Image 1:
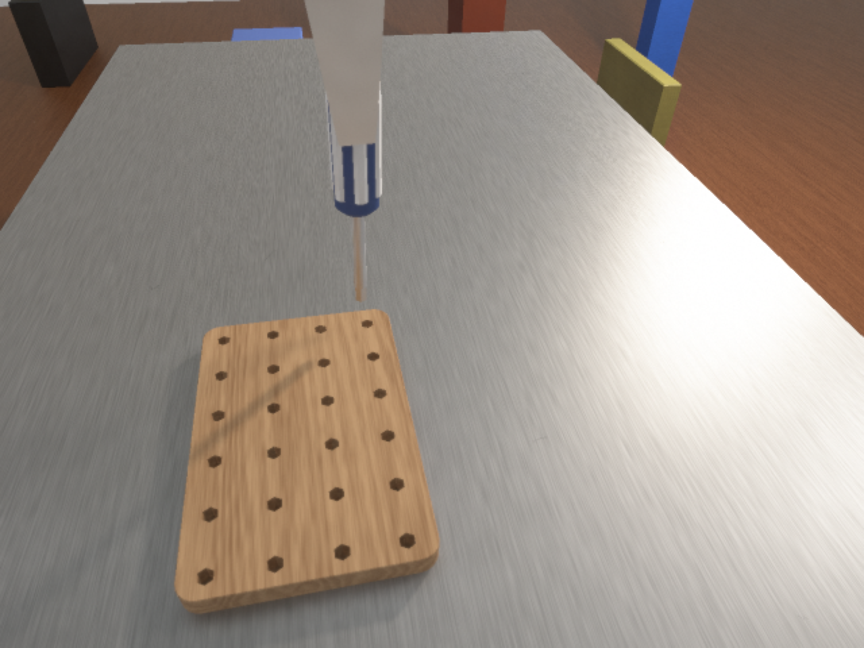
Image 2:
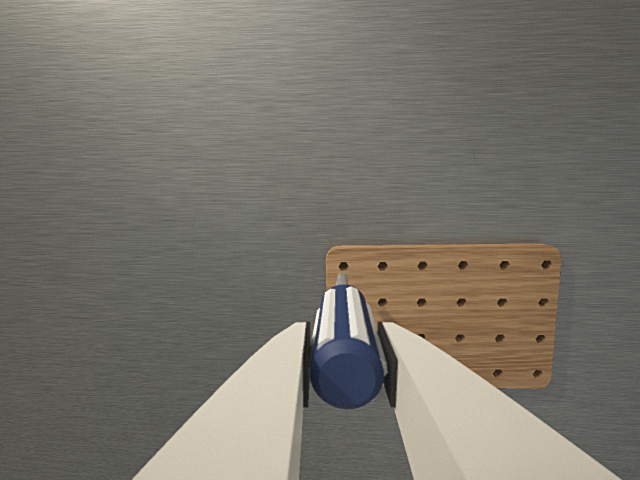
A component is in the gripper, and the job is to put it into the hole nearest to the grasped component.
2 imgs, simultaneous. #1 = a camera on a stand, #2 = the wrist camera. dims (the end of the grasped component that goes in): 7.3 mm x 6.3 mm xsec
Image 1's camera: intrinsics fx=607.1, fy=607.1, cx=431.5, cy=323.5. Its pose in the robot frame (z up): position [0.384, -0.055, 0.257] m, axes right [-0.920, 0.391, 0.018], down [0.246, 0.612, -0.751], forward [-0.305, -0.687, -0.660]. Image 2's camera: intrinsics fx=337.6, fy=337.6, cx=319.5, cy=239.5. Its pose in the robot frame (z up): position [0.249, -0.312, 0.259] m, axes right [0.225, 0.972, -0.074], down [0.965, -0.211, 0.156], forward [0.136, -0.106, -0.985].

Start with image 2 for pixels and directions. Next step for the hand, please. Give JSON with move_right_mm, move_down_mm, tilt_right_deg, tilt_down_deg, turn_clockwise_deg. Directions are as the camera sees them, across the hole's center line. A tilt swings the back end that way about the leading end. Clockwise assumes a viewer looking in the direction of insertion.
{"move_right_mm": 1.0, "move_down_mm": -2.6, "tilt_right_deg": -1, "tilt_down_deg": 2, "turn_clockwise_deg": -2}
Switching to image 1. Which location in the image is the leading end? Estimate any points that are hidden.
(360, 298)
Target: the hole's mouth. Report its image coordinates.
(367, 323)
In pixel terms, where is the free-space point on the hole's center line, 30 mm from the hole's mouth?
(364, 284)
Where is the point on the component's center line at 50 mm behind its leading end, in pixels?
(358, 226)
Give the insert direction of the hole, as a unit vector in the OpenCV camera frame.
[-0.02, 0.75, 0.66]
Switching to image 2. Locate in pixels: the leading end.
(342, 276)
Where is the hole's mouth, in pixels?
(343, 266)
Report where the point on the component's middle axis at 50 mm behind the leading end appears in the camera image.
(343, 298)
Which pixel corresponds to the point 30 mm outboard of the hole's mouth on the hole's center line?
(343, 277)
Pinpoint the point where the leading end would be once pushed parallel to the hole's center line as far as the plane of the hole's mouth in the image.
(342, 269)
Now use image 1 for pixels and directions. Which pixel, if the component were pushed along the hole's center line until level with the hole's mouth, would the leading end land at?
(362, 323)
